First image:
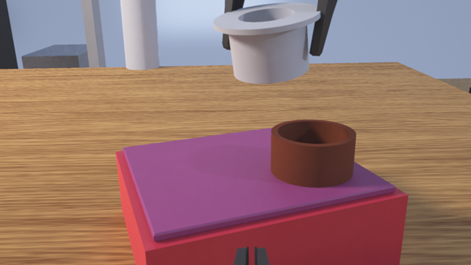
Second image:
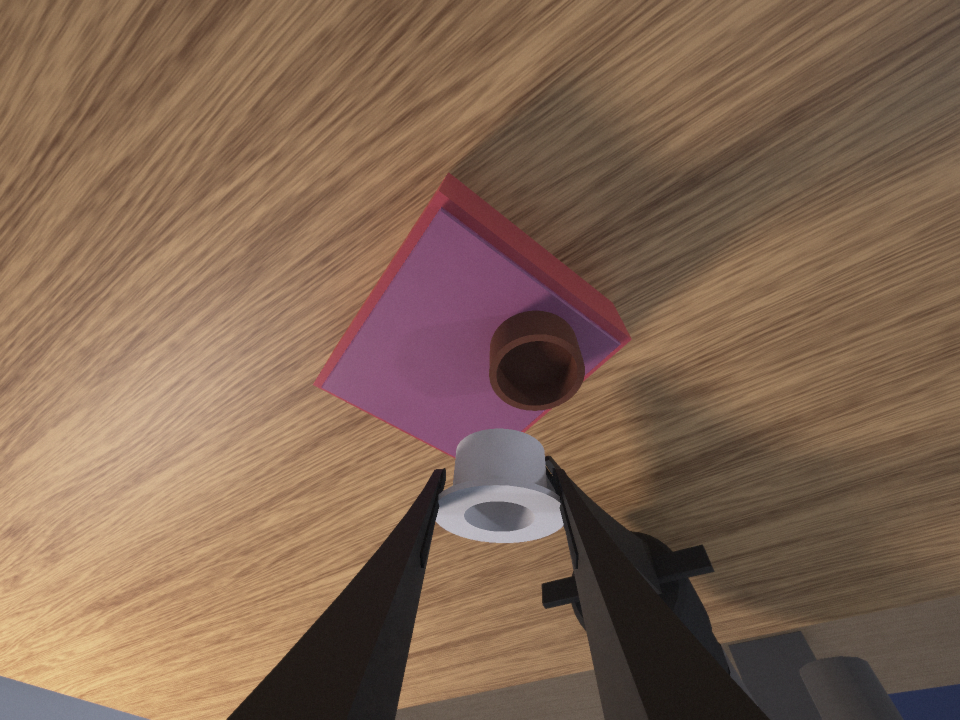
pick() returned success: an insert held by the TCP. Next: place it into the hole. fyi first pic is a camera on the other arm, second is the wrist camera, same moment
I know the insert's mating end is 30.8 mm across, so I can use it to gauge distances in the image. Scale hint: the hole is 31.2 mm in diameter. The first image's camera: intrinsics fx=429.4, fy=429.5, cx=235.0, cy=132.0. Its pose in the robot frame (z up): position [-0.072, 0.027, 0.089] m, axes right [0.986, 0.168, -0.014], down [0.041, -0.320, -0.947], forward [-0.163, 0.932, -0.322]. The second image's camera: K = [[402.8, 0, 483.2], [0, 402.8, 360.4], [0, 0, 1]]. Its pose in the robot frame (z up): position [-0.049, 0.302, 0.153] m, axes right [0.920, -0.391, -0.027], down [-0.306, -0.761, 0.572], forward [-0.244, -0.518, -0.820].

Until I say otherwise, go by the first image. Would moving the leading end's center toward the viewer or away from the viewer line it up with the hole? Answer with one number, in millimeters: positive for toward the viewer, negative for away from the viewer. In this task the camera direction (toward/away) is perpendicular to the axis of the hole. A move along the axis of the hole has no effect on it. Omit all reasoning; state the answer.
-6.3
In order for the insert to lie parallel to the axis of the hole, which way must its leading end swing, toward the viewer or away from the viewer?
toward
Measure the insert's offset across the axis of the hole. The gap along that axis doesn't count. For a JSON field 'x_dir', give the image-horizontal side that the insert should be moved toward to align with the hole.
right
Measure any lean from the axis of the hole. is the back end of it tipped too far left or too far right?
left
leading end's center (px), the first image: (271, 69)
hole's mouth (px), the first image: (313, 131)
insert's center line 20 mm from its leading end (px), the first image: (266, 21)
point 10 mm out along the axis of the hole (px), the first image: (314, 109)
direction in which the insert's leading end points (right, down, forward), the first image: [0.12, 0.88, 0.45]
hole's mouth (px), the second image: (536, 375)
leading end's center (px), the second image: (500, 454)
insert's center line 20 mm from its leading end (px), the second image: (499, 509)
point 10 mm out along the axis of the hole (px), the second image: (538, 391)
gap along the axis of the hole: 28.3 mm
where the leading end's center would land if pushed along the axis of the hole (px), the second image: (499, 401)
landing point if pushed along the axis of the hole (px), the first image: (270, 135)
